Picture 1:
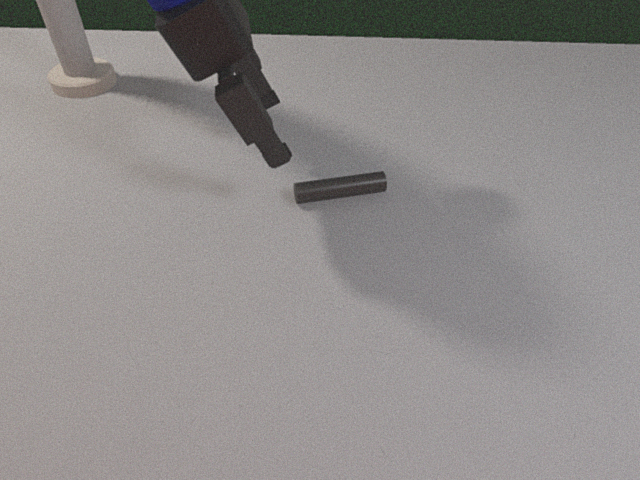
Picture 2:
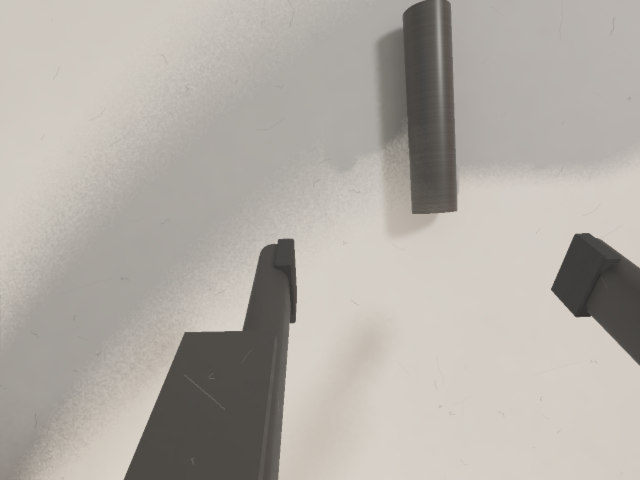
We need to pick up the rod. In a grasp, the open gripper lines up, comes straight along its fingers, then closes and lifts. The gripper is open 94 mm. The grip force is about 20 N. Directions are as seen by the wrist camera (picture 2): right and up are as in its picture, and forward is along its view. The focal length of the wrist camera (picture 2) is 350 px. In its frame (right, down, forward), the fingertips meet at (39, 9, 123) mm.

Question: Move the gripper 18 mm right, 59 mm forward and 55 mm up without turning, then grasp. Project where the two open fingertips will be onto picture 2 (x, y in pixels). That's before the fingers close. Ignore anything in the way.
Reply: (339, 152) and (519, 149)

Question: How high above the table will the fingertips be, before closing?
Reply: 12 mm

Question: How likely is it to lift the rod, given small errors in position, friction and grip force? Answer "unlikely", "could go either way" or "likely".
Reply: likely
